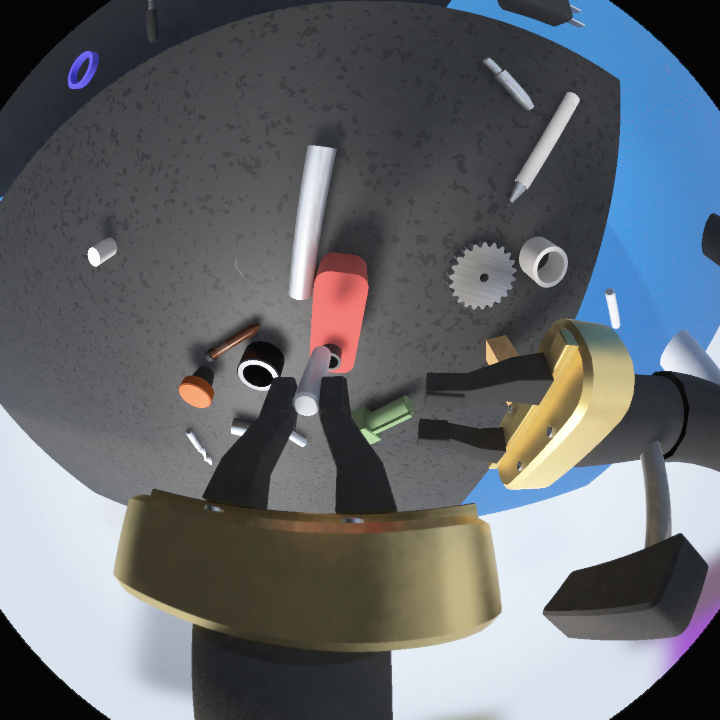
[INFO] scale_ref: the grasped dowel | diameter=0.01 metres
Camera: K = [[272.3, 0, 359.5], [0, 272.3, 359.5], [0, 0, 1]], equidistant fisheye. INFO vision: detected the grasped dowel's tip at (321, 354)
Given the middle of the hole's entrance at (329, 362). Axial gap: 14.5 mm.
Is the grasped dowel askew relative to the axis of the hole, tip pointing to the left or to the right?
Right
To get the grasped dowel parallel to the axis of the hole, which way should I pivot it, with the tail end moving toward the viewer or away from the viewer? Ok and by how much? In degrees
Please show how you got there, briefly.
Tip at (321, 354)
30 mm back along its center line: (313, 380)
If it were straight, that would be at (315, 399)
The difference has a component of 14.9 px toward the viewer
At about 1.57 px/mm, that's 14.9 / 1.57 = 9.5 mm
Its tail end leans asin(9.5 / 30) = 18° that way, so its tip points away from the viewer
Answer: Away, 18°
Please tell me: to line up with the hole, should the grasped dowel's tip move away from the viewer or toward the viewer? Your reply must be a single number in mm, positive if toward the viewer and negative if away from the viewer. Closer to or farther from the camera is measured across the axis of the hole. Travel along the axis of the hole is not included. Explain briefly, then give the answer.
Tip at (321, 354), hole at (329, 362)
Gap along the axis ≈ 14.5 mm
Pushed straight in, it lands at (324, 337)
Its miss has a component of 24.1 px toward the viewer
Scale that way ≈ 1.34 px/mm
Offset = 24.1 / 1.34 = 18.0 mm
Answer: -18.0
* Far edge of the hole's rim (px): (328, 368)
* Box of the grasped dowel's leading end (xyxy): [314, 347, 329, 361]
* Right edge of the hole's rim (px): (338, 363)
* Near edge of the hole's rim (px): (330, 355)
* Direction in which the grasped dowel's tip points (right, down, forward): [-0.01, -0.39, 0.92]
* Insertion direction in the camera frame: [-0.01, -0.66, 0.75]
